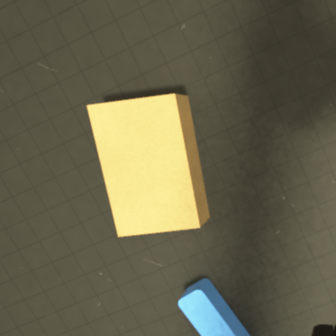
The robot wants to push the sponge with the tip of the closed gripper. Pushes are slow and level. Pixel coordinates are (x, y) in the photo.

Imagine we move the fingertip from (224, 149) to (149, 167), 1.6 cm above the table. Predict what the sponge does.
It slides along with almost no turn.
